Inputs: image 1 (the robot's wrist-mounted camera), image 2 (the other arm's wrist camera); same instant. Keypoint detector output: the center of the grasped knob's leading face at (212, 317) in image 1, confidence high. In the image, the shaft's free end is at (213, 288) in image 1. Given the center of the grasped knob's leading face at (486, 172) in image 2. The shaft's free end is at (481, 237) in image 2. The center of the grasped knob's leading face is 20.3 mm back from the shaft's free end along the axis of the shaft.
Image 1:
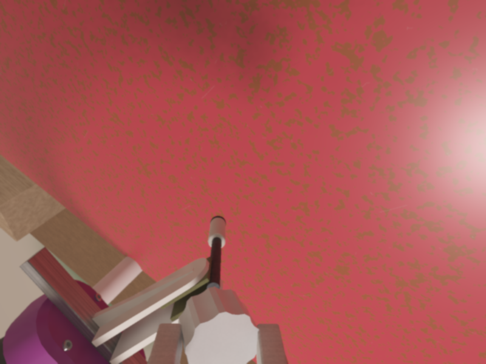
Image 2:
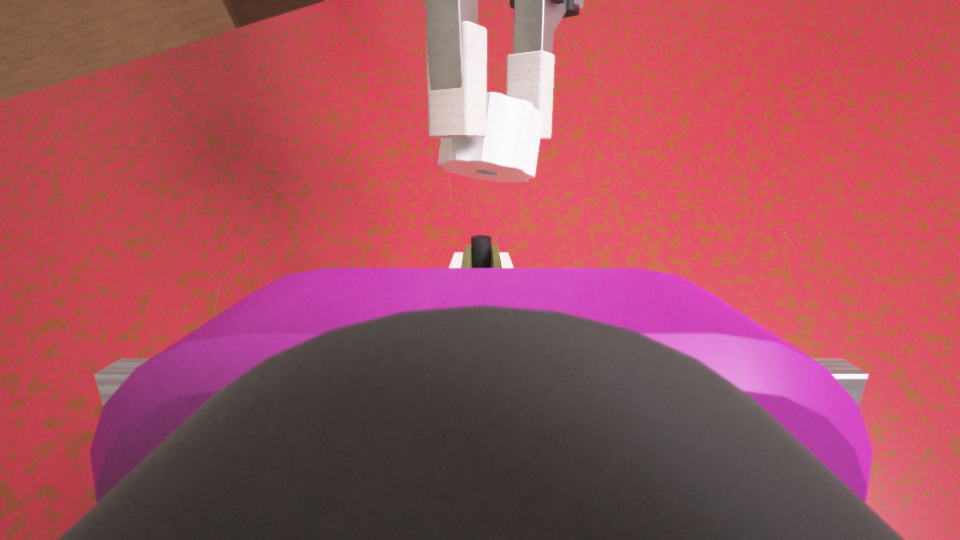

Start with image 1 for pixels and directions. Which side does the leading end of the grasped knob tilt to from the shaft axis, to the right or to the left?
Left

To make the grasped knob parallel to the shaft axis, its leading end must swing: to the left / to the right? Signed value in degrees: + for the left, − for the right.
-16

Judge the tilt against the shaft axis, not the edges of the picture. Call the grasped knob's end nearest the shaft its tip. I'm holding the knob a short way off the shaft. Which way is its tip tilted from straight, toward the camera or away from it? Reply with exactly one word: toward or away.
away

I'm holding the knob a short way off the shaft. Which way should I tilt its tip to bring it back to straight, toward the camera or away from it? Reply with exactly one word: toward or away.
toward

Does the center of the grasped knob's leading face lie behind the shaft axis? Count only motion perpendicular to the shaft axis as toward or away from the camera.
Yes

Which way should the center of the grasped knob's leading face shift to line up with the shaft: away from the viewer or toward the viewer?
Toward
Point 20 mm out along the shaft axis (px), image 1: (211, 314)
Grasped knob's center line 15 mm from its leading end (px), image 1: (221, 340)
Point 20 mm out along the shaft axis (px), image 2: (481, 173)
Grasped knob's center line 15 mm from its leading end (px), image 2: (492, 123)
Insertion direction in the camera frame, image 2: [0.00, 0.96, 0.28]
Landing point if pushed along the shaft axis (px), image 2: (485, 237)
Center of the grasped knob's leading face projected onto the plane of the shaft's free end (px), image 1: (214, 291)

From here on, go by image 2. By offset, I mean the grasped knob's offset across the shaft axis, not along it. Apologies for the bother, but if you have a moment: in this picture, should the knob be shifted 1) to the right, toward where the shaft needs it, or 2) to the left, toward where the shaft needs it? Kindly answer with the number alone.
2

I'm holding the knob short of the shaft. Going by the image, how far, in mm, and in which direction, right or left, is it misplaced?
1.5 mm, right
